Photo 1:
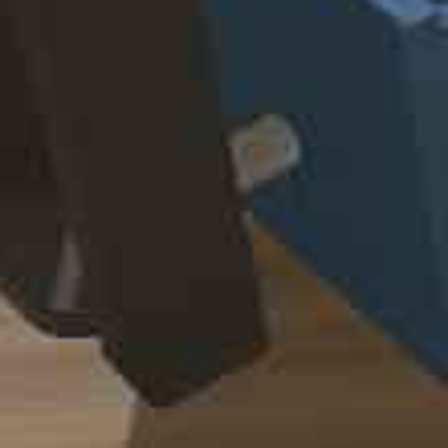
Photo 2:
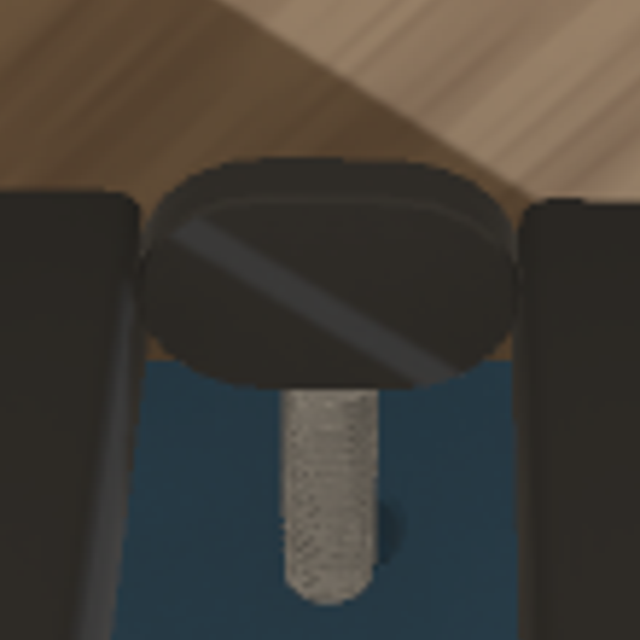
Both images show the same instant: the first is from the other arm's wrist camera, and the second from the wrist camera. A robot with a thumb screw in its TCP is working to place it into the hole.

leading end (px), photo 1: [285, 137]
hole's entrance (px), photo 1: [287, 160]
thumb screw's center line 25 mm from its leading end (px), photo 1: [41, 271]
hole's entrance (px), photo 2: [345, 526]
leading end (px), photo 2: [329, 570]
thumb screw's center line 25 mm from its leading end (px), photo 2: [330, 232]
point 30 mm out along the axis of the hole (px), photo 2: [350, 121]
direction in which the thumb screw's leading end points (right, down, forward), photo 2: [-0.09, 0.79, 0.61]
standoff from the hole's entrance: 0.2 mm
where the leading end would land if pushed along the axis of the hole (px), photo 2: [329, 572]
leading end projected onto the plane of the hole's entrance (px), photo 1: [287, 136]
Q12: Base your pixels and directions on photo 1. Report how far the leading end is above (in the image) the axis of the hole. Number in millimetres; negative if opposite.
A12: 1.9
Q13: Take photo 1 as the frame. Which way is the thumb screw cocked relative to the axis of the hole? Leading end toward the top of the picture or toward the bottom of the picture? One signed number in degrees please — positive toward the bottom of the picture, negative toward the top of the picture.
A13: -1
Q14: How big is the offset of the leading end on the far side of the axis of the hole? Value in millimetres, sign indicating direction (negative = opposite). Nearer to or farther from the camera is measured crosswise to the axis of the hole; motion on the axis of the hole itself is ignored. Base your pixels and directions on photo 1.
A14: -2.7
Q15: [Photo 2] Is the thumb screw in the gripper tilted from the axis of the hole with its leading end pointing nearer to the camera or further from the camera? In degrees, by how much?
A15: nearer, 1 deg
